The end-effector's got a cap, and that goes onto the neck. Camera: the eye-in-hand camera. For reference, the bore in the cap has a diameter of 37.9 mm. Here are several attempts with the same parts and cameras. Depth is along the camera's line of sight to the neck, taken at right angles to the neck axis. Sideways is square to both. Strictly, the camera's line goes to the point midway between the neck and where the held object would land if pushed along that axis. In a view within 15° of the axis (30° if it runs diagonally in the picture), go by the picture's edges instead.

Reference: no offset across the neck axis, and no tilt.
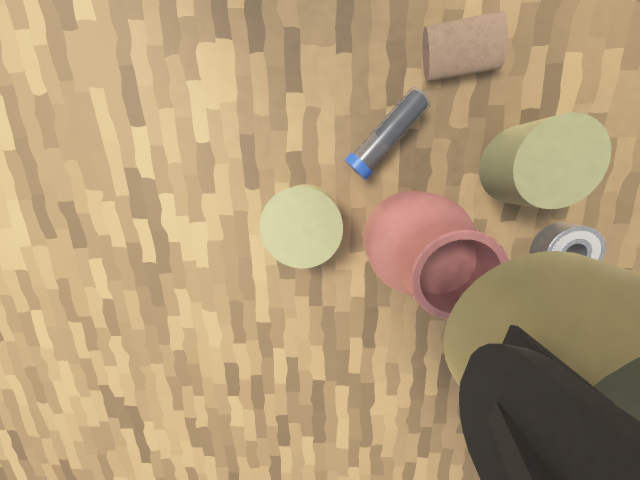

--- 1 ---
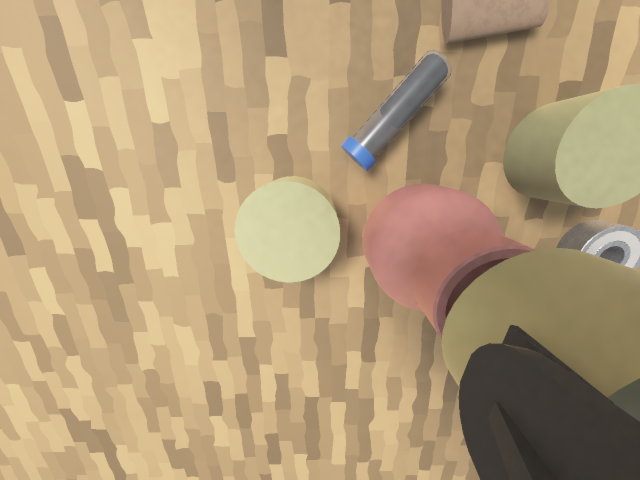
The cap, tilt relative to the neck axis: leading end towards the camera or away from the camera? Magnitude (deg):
0°

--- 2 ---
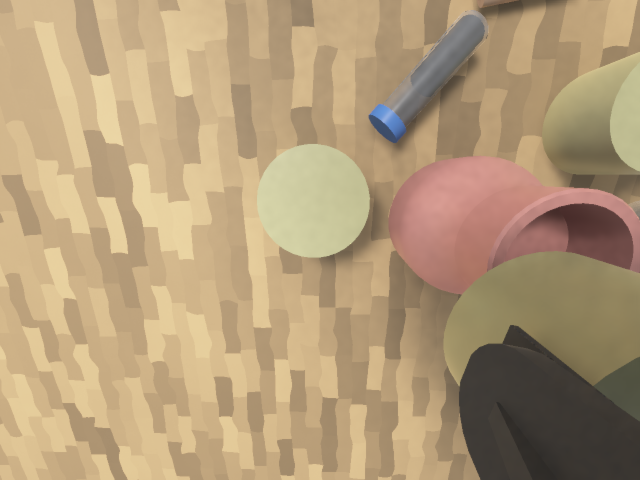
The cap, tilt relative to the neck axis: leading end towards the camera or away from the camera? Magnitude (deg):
0°

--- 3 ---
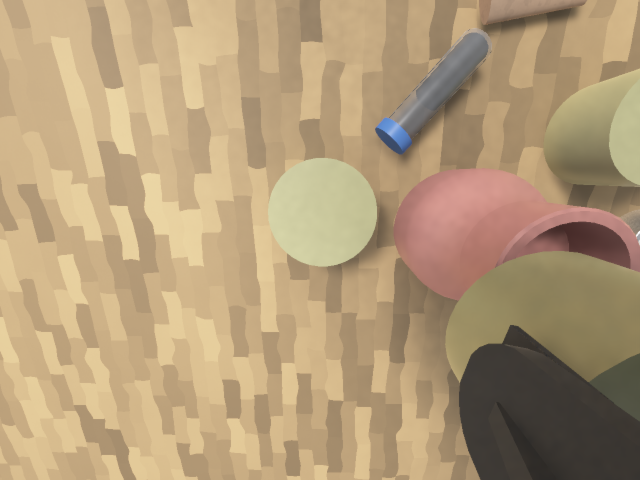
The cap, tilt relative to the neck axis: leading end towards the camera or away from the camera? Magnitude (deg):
Away, 2°
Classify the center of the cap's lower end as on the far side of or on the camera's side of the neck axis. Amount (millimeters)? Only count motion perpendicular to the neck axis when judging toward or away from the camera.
Camera's side, 4 mm

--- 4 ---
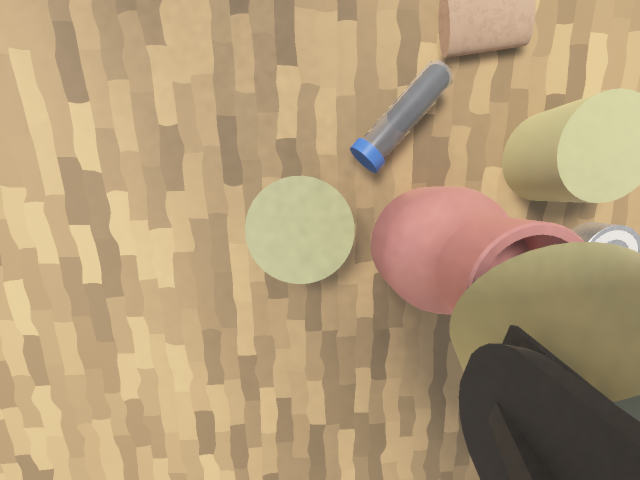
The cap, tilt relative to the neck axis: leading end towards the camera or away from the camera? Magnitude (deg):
Away, 2°
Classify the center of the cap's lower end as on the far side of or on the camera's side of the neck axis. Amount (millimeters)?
Camera's side, 3 mm

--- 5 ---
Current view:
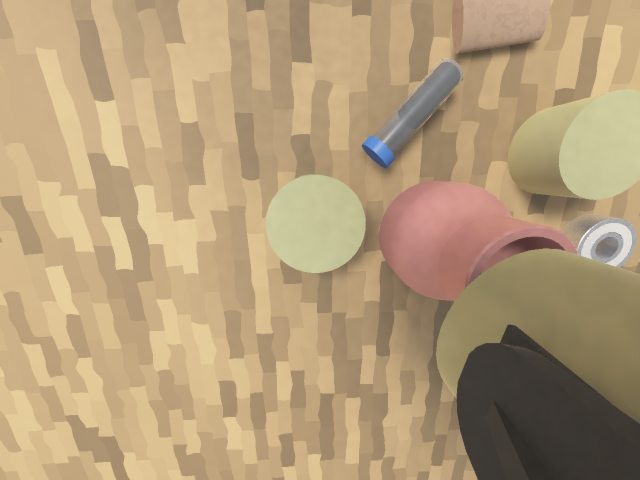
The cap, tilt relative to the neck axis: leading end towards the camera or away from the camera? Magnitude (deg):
Towards, 6°
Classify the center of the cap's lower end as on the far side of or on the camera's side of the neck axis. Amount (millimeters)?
Camera's side, 12 mm
